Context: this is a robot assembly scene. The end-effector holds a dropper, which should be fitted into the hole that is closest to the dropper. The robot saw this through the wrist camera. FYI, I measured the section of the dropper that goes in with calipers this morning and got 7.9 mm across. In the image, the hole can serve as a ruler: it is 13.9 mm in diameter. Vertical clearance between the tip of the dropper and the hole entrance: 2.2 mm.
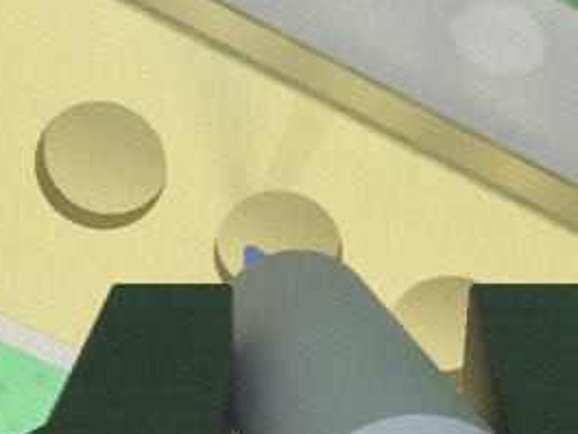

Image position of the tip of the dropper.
(250, 252)
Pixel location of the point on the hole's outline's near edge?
(280, 190)
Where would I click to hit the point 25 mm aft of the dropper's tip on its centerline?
(284, 313)
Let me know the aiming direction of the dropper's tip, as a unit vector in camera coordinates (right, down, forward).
[-0.14, -0.25, 0.96]
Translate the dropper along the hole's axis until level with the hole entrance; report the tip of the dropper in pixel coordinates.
(251, 245)
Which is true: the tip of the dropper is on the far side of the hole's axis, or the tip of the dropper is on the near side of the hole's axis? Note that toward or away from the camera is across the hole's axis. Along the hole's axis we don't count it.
Near side
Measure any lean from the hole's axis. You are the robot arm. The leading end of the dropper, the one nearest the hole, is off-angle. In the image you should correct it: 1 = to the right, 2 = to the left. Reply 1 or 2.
1
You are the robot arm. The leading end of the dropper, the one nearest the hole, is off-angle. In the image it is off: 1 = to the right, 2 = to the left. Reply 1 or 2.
2
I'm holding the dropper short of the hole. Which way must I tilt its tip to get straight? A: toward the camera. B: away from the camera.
A
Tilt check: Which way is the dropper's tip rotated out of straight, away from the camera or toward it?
The tip is rotated 6° away from the camera.
